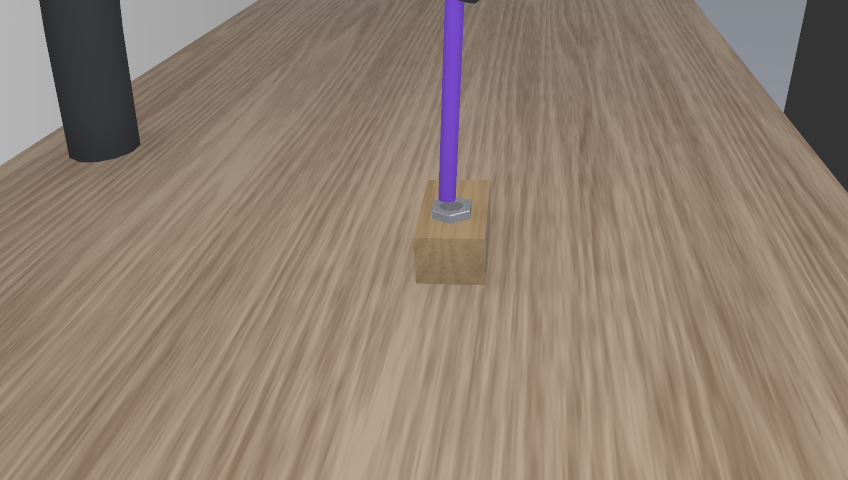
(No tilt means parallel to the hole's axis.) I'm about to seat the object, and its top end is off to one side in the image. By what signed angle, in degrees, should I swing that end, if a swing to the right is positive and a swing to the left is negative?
-4.1°
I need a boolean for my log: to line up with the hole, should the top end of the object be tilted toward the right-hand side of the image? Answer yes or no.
no
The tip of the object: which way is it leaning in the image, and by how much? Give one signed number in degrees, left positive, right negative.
4.1°
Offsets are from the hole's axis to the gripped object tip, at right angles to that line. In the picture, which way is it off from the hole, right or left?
left
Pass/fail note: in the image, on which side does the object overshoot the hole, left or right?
Left
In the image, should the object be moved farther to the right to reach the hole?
Yes
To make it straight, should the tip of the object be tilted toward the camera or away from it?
The tip should be tilted 4.2° away from the camera.
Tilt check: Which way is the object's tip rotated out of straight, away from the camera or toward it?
The tip is rotated 4.2° toward the camera.
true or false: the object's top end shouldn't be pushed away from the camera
true
